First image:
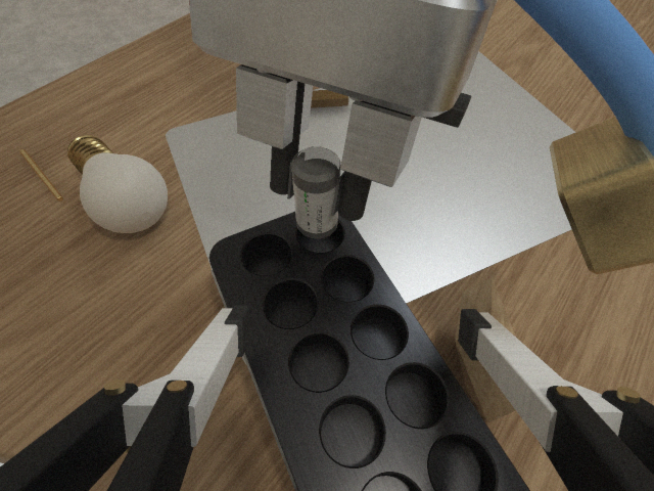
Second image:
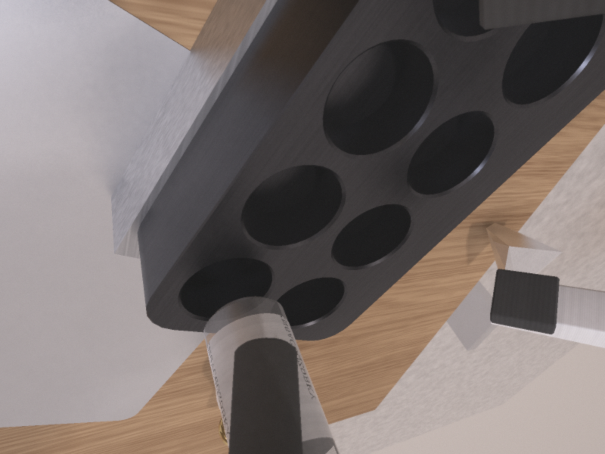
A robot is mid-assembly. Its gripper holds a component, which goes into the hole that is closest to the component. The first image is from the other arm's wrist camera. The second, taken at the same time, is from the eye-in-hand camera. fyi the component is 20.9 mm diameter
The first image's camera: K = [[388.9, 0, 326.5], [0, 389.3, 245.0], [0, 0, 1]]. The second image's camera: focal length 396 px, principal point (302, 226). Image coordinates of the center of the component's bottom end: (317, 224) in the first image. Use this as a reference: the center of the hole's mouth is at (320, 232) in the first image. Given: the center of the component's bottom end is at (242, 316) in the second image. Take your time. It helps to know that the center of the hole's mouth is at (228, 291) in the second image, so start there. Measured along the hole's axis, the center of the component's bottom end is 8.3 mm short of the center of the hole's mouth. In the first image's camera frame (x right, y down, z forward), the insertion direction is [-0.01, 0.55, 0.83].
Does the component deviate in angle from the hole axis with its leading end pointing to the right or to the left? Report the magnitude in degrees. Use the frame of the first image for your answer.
0°
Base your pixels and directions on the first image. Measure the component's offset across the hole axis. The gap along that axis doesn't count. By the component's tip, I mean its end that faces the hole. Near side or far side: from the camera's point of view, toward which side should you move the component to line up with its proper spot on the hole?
Far side
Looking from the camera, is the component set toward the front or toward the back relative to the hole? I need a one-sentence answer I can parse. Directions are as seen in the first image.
It is set toward the front.
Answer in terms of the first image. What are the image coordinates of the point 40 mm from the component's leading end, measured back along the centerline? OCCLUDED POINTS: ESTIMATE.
(316, 168)
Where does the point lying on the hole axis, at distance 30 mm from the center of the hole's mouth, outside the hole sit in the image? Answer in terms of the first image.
(320, 194)
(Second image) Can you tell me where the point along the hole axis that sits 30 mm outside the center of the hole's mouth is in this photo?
(259, 397)
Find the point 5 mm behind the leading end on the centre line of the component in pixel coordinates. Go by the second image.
(247, 333)
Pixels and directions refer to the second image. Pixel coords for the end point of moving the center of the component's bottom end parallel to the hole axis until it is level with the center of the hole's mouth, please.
(235, 291)
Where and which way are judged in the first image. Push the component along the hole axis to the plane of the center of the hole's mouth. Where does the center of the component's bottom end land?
(317, 233)
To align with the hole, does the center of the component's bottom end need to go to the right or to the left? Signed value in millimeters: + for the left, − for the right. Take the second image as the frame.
+1.6
